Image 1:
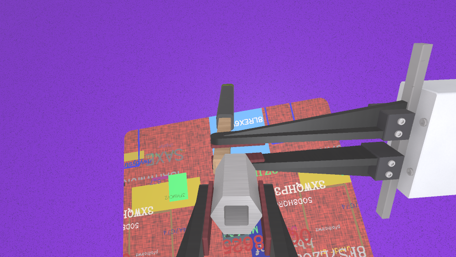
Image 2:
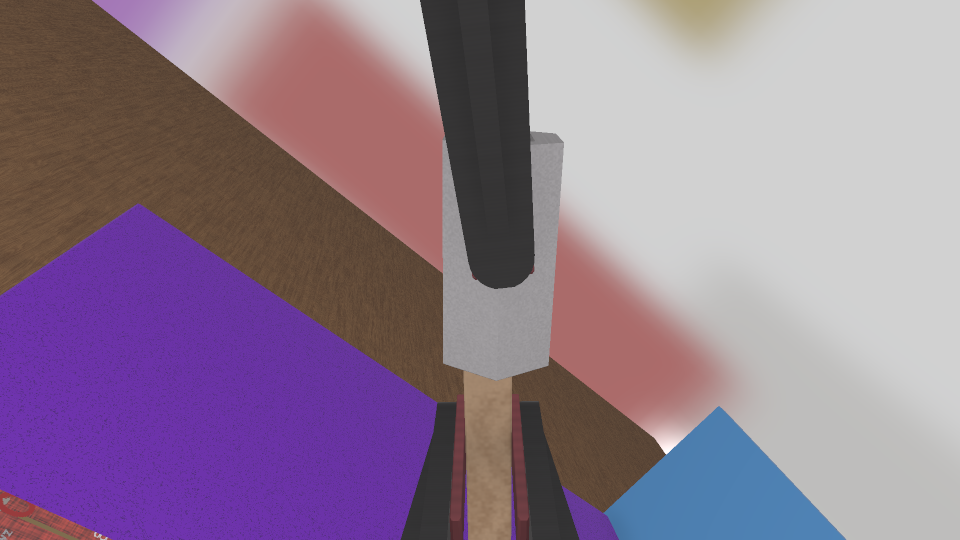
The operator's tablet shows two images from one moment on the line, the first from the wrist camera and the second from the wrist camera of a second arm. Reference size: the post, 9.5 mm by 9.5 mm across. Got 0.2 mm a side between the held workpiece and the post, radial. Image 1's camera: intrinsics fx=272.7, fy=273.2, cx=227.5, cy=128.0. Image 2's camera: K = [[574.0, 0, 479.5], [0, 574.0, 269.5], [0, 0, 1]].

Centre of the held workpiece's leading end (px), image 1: (235, 168)
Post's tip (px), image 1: (221, 168)
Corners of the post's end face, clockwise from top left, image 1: (214, 162), (228, 162), (228, 174), (214, 174)
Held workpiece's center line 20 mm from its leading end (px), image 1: (235, 189)
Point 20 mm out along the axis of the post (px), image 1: (219, 189)
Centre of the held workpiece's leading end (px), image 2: (495, 351)
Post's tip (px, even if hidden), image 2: (487, 346)
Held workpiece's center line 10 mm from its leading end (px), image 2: (496, 301)
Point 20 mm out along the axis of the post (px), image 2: (486, 251)
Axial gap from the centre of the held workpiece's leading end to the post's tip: 3.0 mm
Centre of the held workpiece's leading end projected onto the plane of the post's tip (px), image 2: (495, 365)
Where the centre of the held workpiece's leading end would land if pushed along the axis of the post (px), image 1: (235, 166)

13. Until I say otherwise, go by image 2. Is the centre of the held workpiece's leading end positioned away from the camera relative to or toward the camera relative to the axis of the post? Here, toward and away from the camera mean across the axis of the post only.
Toward

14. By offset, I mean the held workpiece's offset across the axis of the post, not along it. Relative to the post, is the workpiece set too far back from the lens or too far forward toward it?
Too far forward toward the lens, 7.7 mm.

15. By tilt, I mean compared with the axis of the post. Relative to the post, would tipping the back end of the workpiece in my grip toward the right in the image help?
No

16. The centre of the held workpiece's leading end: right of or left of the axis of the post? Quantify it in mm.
Right, 1.5 mm
